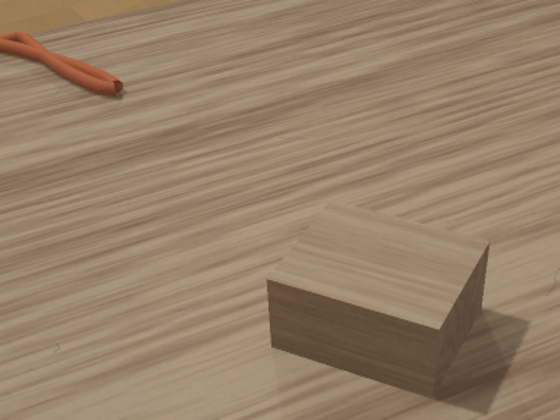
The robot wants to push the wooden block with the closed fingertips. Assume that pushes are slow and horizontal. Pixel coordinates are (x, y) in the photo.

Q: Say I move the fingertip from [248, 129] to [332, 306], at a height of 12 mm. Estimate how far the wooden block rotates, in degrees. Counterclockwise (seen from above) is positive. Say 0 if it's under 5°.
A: 25
